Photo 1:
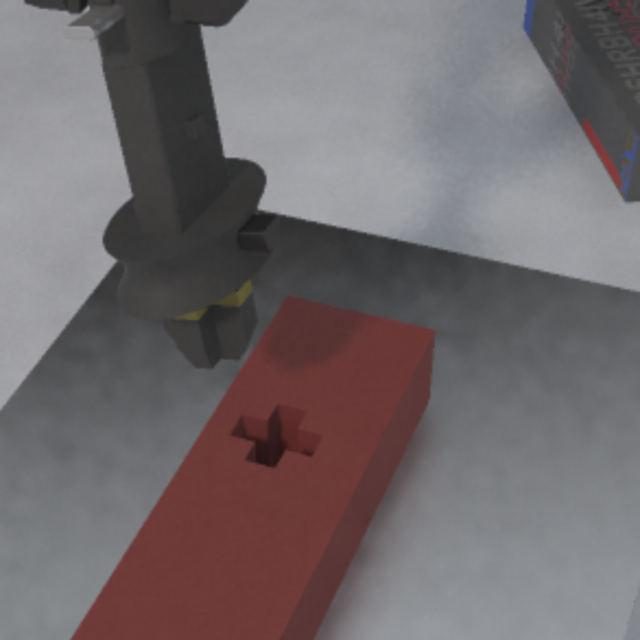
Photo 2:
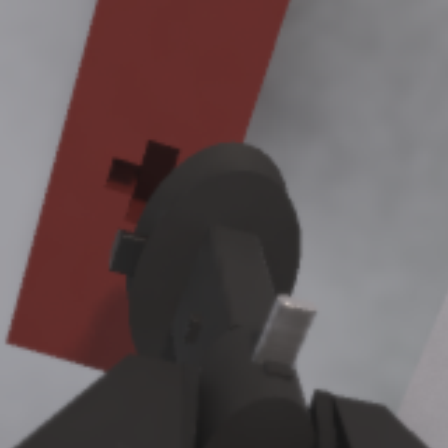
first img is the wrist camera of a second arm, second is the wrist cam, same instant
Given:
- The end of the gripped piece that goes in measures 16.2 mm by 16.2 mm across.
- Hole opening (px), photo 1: [276, 435]
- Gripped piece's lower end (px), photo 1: [216, 352]
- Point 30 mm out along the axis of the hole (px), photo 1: [273, 310]
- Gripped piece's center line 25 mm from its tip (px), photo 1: [189, 223]
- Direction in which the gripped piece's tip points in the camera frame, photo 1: [0.16, 0.75, 0.64]
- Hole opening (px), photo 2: [152, 185]
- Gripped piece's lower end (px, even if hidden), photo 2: [196, 201]
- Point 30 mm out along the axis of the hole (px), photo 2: [135, 237]
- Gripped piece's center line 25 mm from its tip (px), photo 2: [212, 274]
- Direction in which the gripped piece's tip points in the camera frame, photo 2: [-0.15, -0.49, 0.86]
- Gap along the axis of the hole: 23.7 mm
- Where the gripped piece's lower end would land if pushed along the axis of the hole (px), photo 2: [203, 164]
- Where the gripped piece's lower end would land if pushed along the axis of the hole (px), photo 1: [223, 448]

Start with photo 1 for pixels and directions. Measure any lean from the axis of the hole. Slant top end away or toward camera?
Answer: toward

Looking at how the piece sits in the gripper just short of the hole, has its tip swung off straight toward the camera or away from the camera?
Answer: Its tip has swung 10° toward the camera.

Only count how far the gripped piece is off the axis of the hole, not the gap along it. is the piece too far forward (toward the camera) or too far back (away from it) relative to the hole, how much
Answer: too far forward, 3.1 mm

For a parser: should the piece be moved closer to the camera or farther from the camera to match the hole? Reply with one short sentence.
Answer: It should be moved farther from the camera.

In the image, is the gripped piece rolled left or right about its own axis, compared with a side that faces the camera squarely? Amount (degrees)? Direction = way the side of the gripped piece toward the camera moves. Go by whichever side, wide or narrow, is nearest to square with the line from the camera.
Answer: 32° left

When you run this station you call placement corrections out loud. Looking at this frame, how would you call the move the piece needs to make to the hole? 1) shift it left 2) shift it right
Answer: 2

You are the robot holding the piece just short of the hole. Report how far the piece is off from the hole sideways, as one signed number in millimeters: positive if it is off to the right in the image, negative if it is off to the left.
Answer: -10.5 mm

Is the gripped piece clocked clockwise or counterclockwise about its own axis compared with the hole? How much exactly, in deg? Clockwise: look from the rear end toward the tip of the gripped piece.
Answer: 1° clockwise
